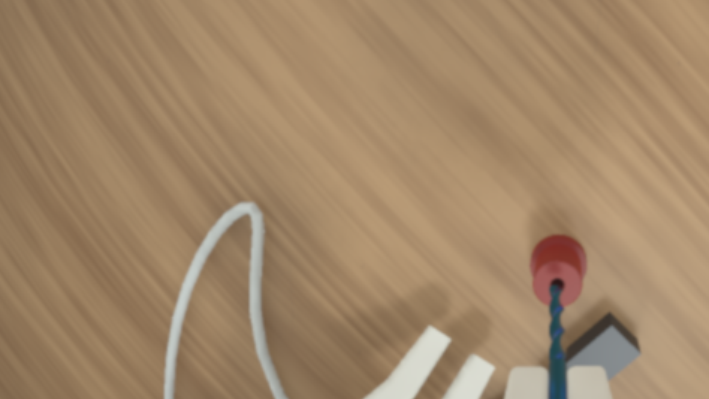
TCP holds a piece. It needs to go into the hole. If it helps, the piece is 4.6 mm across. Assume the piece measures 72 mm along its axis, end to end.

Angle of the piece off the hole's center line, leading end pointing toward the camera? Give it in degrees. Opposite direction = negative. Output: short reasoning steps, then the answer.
If it were straight, the piece would be seen about 21° from end-on
It's seen about 29° from end-on
Its tail end leans 29 - 21 = 8° away from the camera, so its leading end points toward the camera
=> 8
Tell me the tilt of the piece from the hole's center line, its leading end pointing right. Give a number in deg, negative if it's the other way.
-2
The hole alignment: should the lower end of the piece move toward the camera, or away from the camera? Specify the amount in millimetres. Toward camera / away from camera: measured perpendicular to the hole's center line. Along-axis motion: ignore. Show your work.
Leading end at (556,288), hole at (557,285)
Gap along the axis ≈ 6.6 mm
Pushed straight in, it lands at (556,280)
Its miss has a component of 4.0 px toward the camera
Scale that way ≈ 2.94 px/mm
Offset = 4.0 / 2.94 = 1.4 mm
=> 1.4 mm away
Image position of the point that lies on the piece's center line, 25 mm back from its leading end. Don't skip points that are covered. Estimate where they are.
(557,333)
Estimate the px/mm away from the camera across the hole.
2.9
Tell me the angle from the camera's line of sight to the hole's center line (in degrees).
21
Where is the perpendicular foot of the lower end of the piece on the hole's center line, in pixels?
(557,292)
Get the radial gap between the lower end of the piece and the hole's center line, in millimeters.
1.4
